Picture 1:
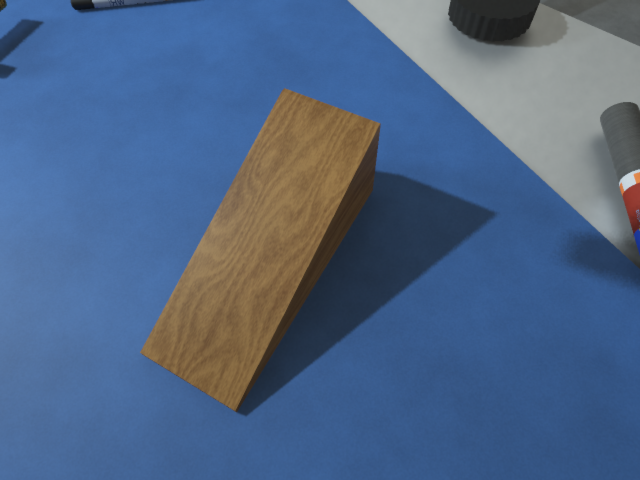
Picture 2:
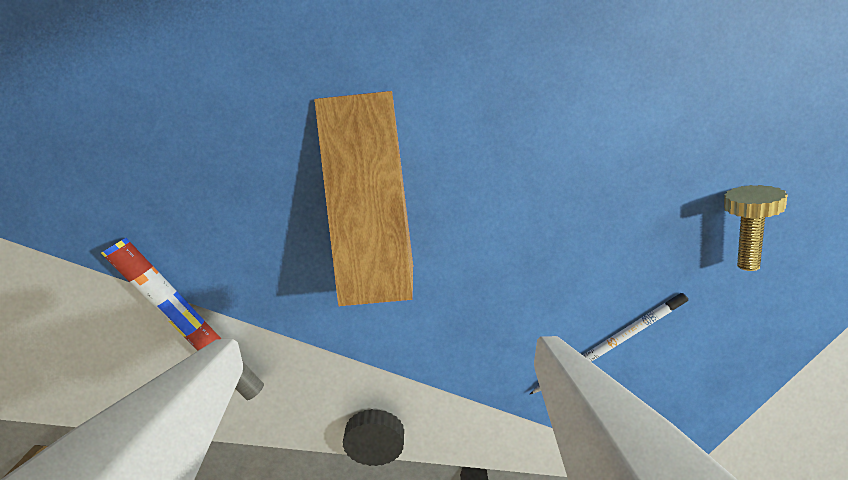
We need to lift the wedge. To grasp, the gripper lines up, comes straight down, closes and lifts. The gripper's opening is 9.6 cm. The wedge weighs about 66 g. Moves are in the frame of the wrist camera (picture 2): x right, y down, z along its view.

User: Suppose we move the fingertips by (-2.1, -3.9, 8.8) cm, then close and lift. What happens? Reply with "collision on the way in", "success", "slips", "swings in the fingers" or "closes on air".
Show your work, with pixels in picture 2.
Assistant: Open fingertips: (276, 235) and (451, 234)
Their height above the table: 3.8 cm
Way in: clear.
Between the pads: nothing. They close 0.7 cm short of it.
Answer: closes on air

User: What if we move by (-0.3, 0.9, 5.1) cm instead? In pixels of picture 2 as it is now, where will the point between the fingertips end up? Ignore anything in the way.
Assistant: (393, 340)

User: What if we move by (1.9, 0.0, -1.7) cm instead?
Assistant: (449, 369)

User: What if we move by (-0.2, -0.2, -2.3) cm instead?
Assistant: (374, 370)

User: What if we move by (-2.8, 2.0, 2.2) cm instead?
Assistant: (321, 389)

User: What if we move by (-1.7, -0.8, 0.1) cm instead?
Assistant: (338, 327)

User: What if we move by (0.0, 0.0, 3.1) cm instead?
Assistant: (395, 330)

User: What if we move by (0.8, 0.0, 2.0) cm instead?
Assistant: (415, 337)
